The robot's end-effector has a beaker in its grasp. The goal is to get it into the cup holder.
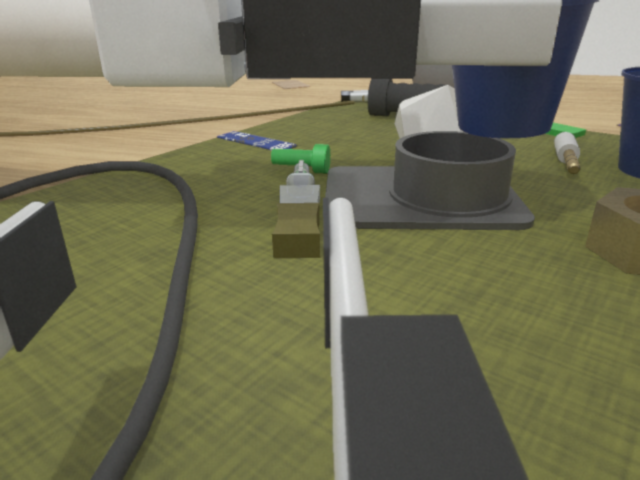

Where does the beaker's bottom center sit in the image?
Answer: [503, 126]

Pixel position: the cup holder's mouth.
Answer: [454, 145]

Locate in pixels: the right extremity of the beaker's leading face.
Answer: [550, 127]

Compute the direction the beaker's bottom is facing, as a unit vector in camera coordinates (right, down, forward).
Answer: [0.06, 0.89, 0.45]

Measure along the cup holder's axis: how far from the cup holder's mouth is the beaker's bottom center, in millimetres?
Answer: 9.7 mm

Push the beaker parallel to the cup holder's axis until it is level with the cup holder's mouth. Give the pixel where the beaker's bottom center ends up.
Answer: [500, 146]

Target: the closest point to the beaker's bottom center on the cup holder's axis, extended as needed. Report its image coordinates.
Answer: [456, 125]
